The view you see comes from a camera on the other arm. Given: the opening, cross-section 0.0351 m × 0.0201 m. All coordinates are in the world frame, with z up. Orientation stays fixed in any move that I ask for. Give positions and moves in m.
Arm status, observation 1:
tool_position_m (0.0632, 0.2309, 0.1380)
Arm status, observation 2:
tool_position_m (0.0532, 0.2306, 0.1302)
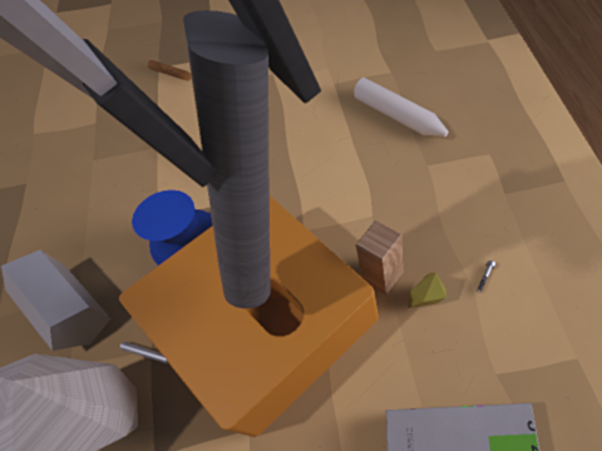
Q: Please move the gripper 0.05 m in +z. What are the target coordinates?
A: (0.0532, 0.2306, 0.1802)

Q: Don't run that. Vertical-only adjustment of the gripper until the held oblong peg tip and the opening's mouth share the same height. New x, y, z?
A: (0.0532, 0.2306, 0.1052)
